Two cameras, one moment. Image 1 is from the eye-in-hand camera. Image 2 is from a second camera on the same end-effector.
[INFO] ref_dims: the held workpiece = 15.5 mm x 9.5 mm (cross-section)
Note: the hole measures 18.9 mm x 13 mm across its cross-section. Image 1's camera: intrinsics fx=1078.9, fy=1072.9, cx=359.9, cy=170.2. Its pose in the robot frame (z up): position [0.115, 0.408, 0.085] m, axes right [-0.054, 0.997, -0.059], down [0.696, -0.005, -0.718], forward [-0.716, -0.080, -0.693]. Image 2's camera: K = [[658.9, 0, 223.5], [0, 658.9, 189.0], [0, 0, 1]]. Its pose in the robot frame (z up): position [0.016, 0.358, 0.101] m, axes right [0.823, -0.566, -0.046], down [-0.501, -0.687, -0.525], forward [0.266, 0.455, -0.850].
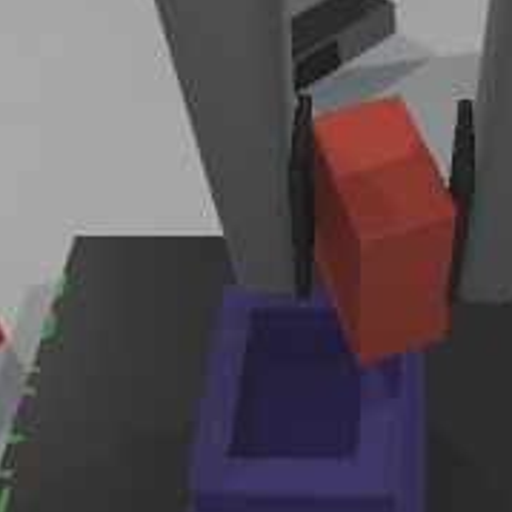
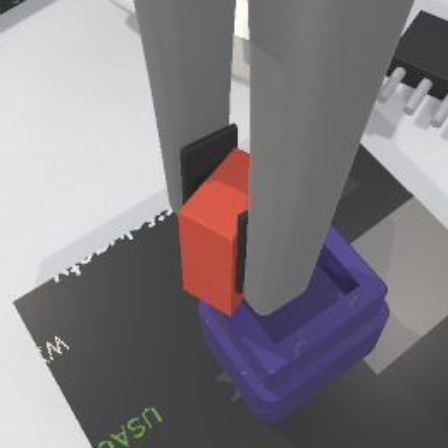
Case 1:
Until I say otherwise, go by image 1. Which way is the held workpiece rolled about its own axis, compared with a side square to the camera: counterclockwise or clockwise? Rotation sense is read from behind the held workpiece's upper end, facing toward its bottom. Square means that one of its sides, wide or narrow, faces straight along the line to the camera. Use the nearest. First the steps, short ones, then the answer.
Across its bottom, its midline runs from (334, 307) to (416, 282)
Square to the camera, that would run from (331, 292) to (419, 296)
So it's rolled about 22° counterclockwise
So: Counterclockwise

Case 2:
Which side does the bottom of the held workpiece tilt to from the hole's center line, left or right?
Left

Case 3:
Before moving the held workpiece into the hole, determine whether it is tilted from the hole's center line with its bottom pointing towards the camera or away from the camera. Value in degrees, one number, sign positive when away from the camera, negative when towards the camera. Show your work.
If it were straight, the held workpiece would be seen about 39° from end-on
It's seen about 32° from end-on
Its upper end leans 39 - 32 = 7° towards the camera, so its bottom points away from the camera
So: +7

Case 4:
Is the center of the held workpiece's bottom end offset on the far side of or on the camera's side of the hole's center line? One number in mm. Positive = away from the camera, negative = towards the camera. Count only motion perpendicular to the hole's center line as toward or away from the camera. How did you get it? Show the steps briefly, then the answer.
Image 1: bottom at (375, 294), hole at (301, 379)
Image 2: bottom at (231, 271), hole at (295, 286)
Let g be the gap along the axis, d the offset away from image 1's camera, and s the offset to the right in image 1
s ≈ 9.0 mm
In image 1 it looks 7.5 mm out along the axis: 0.58 g + 0.81 d - 0.05 s = 7.5
In image 2 it looks 1.1 mm out along the axis: 0.4 g - 0.73 d + 0.55 s = 1.1
Solving: g = 3.6 mm, d = 7.2 mm
So: +7.2

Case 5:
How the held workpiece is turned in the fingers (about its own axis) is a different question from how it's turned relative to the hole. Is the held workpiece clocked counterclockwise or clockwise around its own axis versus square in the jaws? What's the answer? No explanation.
Counterclockwise

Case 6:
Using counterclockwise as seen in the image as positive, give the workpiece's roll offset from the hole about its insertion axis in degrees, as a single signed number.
23

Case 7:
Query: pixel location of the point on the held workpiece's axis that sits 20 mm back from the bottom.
(380, 179)

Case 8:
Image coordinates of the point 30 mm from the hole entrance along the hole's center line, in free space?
(267, 176)

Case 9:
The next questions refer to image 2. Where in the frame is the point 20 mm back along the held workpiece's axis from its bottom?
(233, 200)

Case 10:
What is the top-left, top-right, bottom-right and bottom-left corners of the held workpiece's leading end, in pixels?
(232, 229), (276, 252), (230, 317), (183, 290)

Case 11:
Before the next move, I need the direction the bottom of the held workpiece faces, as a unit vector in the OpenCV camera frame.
[-0.01, 0.63, 0.78]

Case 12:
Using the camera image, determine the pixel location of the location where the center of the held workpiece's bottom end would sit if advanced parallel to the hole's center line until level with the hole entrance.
(232, 279)

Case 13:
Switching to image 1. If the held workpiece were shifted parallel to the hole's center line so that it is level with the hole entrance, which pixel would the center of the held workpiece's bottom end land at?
(377, 315)
